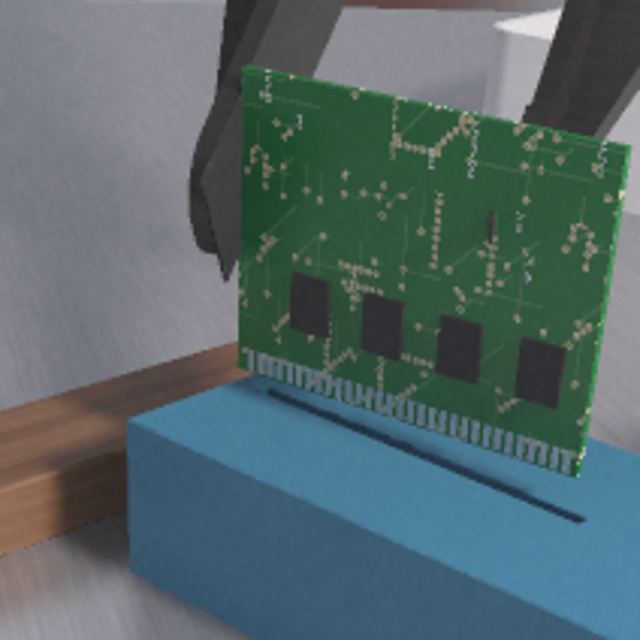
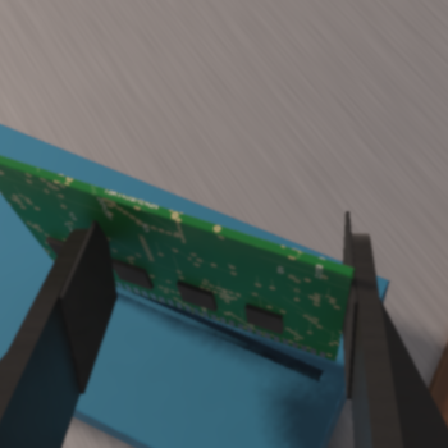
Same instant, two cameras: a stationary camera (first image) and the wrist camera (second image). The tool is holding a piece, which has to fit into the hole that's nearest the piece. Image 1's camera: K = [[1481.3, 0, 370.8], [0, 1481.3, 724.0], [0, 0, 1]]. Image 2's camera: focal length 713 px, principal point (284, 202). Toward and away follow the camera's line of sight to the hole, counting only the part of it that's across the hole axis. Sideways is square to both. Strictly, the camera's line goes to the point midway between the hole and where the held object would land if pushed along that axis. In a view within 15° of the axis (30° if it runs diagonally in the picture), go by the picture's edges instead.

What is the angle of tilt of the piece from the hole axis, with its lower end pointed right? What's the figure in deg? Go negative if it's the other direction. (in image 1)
1

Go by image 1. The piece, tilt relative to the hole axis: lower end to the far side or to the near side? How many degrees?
Near side, 1°

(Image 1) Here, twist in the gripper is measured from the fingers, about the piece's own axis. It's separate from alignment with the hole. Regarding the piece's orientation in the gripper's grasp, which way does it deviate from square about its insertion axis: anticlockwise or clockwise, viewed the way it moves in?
Clockwise

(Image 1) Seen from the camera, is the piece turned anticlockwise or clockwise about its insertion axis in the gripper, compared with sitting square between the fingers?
Clockwise

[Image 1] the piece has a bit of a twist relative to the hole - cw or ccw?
ccw

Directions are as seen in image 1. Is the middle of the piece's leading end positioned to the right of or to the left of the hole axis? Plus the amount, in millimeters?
Left, 2 mm

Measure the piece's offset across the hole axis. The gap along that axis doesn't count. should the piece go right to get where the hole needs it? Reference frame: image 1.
yes
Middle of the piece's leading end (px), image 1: (399, 418)
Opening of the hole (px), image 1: (411, 449)
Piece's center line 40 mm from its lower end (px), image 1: (419, 158)
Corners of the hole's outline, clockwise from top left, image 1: (258, 390), (268, 386), (586, 517), (577, 522)
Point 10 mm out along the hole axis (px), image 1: (417, 391)
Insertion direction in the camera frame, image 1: [-0.08, 0.82, 0.57]
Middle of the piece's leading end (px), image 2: (192, 309)
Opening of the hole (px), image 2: (184, 315)
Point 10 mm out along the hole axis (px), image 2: (176, 299)
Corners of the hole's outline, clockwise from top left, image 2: (63, 255), (322, 369), (317, 381), (56, 264)
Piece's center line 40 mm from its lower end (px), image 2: (162, 229)
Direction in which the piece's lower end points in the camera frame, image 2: [0.01, 0.46, 0.89]
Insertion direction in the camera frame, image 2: [0.03, 0.47, 0.88]
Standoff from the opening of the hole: 5 mm
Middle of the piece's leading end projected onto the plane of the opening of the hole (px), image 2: (195, 316)
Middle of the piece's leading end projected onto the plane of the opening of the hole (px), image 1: (396, 446)

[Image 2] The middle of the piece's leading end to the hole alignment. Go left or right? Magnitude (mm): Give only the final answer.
Left, 2 mm
